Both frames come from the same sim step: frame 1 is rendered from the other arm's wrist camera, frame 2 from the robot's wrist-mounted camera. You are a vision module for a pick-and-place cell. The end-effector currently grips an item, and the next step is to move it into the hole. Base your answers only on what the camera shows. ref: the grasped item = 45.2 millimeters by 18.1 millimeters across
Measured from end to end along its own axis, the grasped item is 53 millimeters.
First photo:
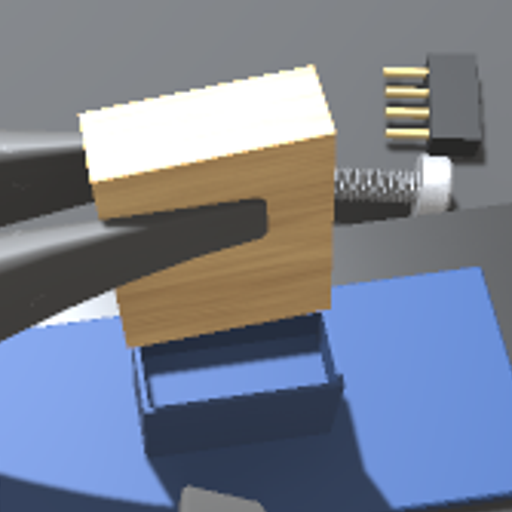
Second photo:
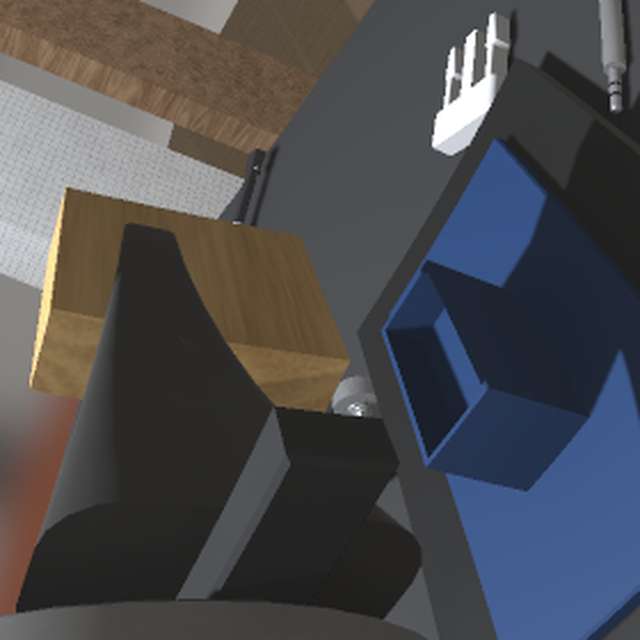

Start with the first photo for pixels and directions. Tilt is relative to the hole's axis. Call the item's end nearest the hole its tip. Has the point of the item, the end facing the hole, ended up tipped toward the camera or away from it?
Toward the camera
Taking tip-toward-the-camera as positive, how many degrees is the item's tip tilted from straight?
6 degrees
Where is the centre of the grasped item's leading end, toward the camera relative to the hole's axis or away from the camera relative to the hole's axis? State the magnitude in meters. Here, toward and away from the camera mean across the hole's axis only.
Toward, 0.002 m
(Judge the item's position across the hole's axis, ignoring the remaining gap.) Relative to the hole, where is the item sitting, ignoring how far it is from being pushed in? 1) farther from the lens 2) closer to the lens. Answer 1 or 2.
2
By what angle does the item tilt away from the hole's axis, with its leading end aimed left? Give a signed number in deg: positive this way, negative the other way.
-7
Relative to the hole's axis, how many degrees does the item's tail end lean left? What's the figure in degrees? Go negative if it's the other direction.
+7
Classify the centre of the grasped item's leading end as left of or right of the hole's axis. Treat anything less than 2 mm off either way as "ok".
Left
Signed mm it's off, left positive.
5 mm
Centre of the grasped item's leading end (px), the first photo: (220, 297)
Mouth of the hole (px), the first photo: (236, 359)
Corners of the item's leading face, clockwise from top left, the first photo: (115, 286), (311, 247), (330, 309), (127, 349)
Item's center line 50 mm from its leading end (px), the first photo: (205, 134)
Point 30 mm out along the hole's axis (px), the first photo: (244, 297)
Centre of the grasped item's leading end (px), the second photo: (307, 327)
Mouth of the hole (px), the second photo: (428, 355)
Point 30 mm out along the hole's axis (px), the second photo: (312, 316)
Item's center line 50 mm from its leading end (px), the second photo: (64, 282)
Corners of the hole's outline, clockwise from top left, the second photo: (425, 267), (482, 388), (428, 458), (384, 329)
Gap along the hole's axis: 0.032 m
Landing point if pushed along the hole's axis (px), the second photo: (435, 369)
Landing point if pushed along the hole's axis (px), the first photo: (214, 363)
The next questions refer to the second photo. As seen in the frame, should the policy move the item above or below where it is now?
Above
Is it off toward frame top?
No
